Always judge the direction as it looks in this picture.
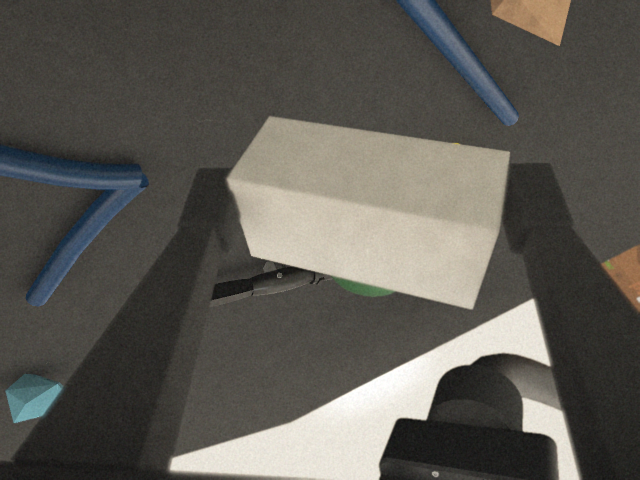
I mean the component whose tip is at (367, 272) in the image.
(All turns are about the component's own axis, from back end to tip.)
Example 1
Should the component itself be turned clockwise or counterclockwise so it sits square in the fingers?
counterclockwise

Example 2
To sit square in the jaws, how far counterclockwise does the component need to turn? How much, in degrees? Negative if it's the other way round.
15.6
